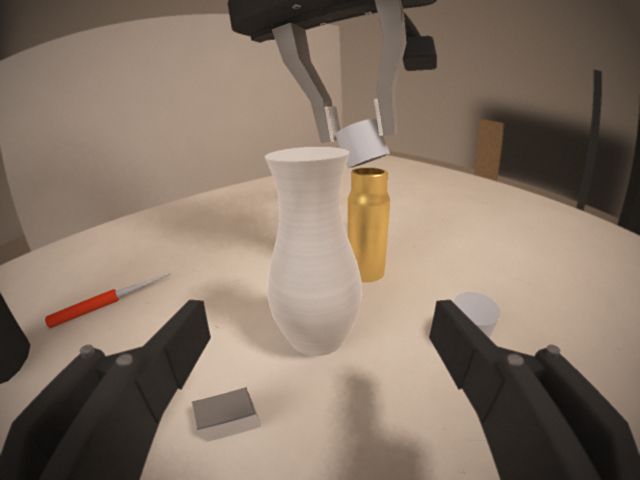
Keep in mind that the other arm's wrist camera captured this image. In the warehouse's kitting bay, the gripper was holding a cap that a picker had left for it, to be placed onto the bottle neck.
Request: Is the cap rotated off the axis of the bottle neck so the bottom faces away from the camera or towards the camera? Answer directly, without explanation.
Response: Towards
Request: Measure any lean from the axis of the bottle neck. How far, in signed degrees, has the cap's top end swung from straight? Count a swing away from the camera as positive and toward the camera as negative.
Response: +15°
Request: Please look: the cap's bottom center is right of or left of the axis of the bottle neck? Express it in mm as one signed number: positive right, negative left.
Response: -0.5
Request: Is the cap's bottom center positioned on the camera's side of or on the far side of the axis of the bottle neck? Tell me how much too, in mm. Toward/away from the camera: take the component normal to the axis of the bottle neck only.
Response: Hard to tell from this view: probably between 14.0 mm to the camera's side and 1.0 mm to the camera's side. I'd look again from closer, or from another side.
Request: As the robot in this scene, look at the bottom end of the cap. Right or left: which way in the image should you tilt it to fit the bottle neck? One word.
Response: left
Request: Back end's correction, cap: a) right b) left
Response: a
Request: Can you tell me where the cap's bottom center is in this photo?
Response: [369, 161]
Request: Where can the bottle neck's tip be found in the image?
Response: [369, 171]
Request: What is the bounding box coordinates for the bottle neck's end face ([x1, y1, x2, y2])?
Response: [351, 167, 387, 175]
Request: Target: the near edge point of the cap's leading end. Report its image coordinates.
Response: [366, 160]
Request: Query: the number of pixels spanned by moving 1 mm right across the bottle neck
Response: 1.5
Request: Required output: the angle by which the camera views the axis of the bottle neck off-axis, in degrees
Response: 77
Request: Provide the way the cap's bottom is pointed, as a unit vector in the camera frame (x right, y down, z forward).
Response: [0.35, 0.92, 0.15]
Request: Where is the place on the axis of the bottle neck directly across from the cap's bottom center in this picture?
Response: [369, 160]
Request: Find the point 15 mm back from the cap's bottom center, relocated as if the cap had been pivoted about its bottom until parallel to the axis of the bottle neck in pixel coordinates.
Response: [369, 138]
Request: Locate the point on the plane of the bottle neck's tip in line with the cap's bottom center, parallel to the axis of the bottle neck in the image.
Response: [368, 171]
